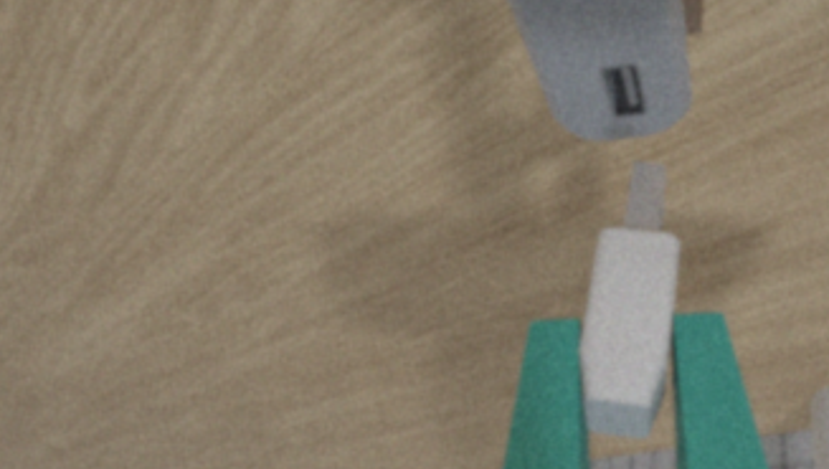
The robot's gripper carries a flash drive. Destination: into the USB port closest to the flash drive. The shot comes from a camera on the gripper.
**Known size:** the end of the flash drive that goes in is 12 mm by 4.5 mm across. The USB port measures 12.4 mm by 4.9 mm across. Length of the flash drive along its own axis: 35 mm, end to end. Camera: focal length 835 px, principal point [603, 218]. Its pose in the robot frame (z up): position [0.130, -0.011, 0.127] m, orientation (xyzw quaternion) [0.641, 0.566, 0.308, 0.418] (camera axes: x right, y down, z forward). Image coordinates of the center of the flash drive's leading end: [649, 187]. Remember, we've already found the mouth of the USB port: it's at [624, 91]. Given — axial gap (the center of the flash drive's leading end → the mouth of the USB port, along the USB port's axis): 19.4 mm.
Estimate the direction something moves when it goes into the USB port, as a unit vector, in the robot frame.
[0.00, -0.11, -0.99]
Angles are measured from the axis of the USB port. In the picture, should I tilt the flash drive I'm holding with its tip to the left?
Yes
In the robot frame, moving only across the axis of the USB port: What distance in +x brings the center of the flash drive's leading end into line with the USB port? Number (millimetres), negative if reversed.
+2.5
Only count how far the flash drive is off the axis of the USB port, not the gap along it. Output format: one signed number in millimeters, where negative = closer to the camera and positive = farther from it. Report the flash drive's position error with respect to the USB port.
-2.8
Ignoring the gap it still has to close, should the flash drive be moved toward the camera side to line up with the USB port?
No
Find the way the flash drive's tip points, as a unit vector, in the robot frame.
[0.12, 0.04, -0.99]
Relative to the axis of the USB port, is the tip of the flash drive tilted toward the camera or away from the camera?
away
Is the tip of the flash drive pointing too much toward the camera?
No
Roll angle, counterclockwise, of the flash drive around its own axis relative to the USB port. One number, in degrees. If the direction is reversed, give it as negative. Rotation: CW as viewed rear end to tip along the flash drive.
-7
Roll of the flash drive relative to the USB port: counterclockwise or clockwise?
clockwise
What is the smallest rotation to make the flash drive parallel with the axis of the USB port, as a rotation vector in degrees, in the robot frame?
[-9, 7, -1]
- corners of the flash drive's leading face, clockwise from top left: [633, 160], [665, 163], [663, 213], [633, 210]
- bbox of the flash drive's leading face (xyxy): [633, 160, 665, 213]
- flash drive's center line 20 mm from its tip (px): [632, 310]
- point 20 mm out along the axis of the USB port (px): [630, 202]
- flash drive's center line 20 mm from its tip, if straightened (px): [658, 318]
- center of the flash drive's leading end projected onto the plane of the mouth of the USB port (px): [641, 79]
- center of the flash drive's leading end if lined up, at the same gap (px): [630, 198]
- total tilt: 11°
